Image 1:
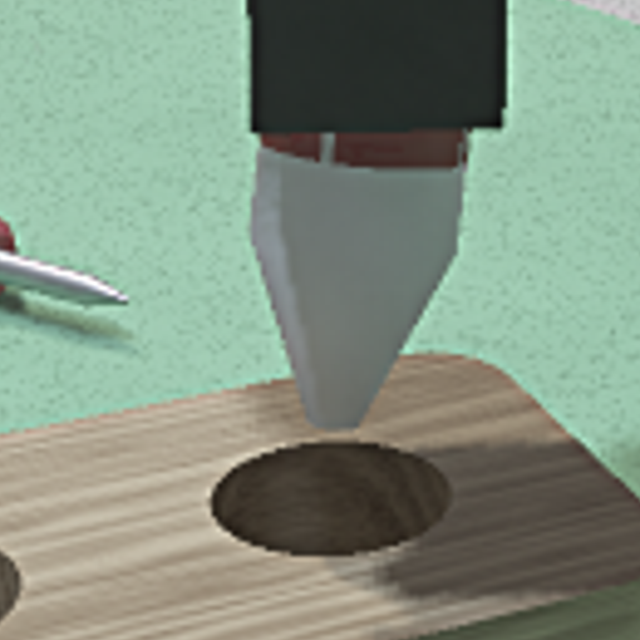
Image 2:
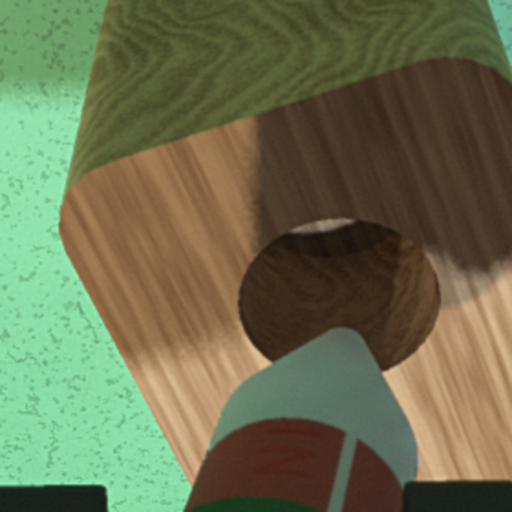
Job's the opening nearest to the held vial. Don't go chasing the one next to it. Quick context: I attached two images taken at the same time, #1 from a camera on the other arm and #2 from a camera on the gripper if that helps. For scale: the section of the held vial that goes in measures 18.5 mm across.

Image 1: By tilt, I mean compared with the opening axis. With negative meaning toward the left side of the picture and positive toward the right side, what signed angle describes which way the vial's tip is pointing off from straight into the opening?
-7°
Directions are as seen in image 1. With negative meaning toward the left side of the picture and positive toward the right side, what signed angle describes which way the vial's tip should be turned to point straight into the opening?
+7°
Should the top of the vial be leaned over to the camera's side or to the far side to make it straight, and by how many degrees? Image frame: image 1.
To the camera's side, 12 degrees.
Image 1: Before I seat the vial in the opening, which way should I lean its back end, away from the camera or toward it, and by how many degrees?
Toward the camera, by 12 degrees.
